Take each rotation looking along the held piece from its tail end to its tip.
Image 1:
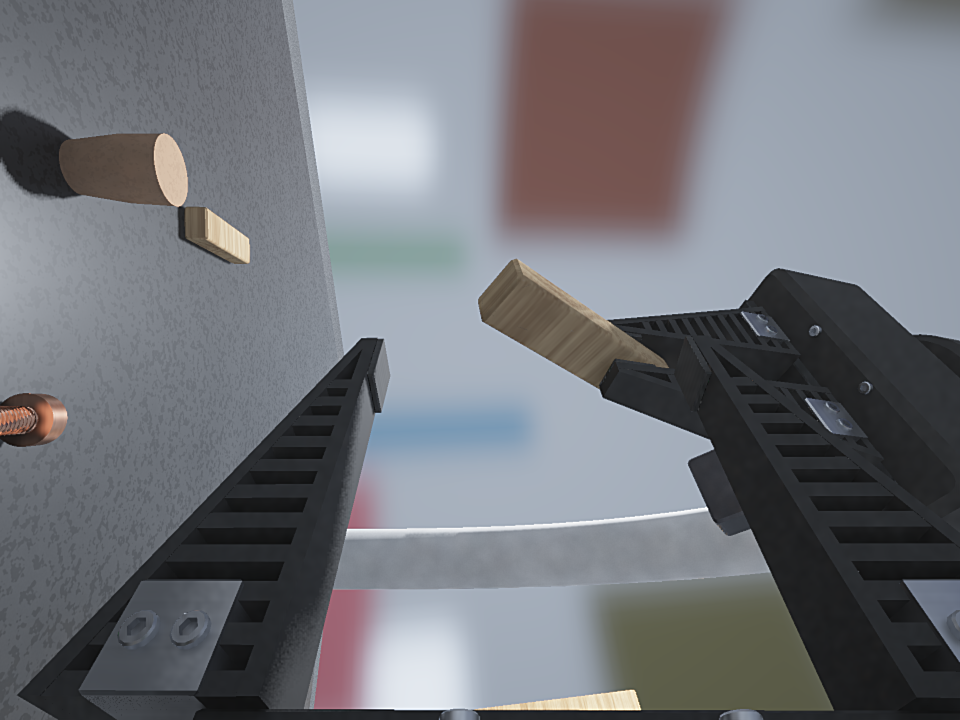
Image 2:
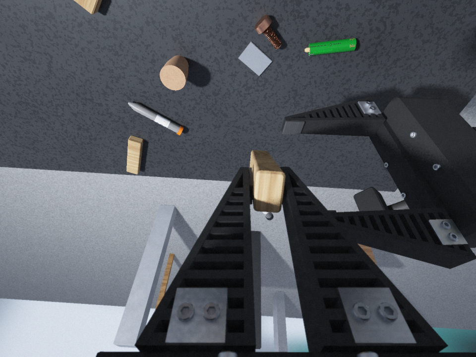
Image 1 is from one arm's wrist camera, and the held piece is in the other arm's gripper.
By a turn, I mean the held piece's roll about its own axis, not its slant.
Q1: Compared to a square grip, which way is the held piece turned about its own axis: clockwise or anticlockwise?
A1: clockwise
